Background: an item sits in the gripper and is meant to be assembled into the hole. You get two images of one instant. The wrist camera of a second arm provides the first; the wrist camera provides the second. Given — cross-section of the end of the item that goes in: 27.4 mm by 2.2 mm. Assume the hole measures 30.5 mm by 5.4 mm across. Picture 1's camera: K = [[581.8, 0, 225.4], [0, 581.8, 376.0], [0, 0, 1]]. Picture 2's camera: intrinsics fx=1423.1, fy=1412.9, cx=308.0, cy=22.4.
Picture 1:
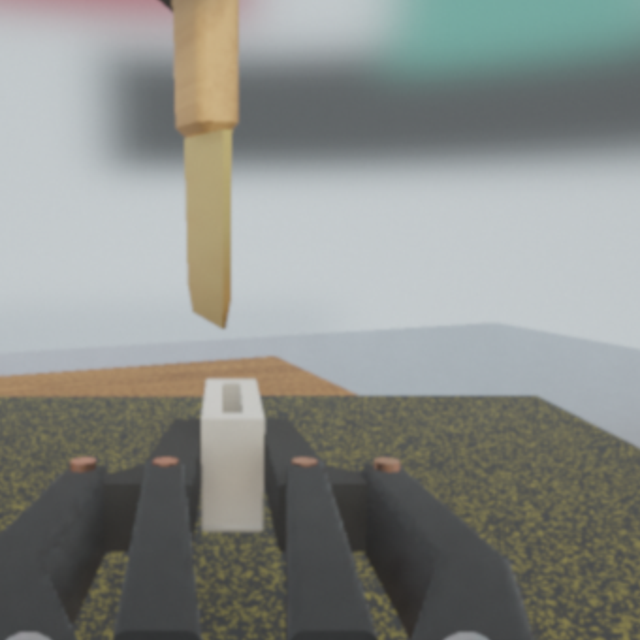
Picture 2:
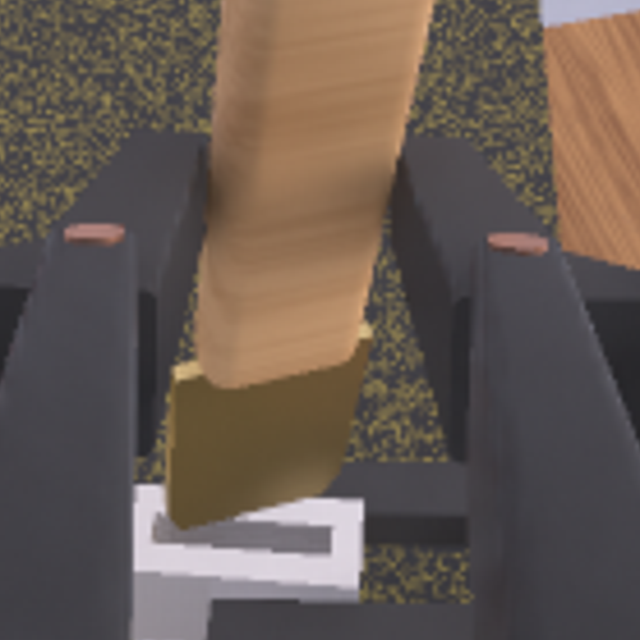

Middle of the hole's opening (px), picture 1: [231, 396]
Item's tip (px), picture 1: [208, 319]
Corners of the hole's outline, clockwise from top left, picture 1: [222, 383], [240, 383], [243, 413], [221, 413]
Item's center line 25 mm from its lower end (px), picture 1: [207, 222]
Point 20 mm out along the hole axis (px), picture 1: [232, 325]
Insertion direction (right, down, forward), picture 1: [0.00, 0.97, 0.23]
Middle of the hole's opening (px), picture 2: [241, 534]
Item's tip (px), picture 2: [249, 510]
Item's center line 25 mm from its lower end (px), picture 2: [262, 428]
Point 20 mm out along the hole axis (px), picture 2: [240, 476]
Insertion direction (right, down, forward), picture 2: [-0.02, 0.72, 0.70]
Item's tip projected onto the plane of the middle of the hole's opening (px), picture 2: [250, 572]
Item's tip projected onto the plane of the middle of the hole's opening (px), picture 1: [208, 398]
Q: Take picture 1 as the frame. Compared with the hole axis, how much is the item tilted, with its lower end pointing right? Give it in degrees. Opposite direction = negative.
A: 0
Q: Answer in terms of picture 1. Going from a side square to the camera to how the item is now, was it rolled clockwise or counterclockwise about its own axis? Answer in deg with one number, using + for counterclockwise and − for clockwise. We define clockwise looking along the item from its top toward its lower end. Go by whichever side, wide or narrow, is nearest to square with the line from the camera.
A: 20
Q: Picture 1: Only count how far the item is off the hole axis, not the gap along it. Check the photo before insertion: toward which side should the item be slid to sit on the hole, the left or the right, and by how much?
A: The right, 6.4 mm
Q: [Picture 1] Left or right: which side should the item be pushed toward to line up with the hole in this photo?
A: right
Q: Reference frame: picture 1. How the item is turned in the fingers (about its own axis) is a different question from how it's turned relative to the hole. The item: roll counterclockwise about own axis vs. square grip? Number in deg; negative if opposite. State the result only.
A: 18
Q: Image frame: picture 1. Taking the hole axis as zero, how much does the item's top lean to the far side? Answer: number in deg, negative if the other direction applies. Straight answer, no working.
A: -4
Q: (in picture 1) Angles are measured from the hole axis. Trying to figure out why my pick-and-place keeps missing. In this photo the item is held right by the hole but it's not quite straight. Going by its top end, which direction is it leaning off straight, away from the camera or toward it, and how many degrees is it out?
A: Toward the camera, 4°
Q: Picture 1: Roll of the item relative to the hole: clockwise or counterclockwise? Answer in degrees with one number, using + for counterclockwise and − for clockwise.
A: 22
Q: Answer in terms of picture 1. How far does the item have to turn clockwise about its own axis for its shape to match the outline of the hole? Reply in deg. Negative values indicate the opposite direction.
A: 22
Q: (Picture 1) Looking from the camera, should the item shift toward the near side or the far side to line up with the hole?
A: Far side
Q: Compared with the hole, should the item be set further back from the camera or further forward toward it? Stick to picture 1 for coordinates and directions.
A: Further back
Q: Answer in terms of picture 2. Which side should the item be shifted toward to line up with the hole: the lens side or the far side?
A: the far side
